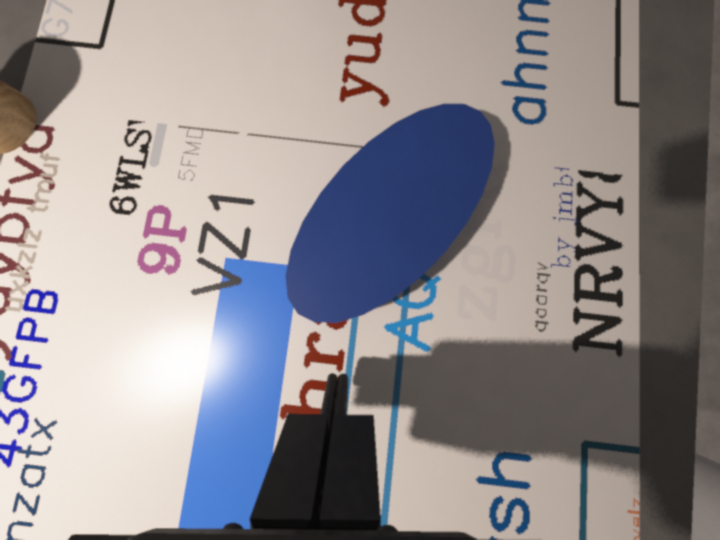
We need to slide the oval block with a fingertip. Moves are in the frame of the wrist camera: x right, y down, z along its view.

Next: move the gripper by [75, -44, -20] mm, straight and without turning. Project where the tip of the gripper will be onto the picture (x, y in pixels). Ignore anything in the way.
[508, 303]

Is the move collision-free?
Yes.
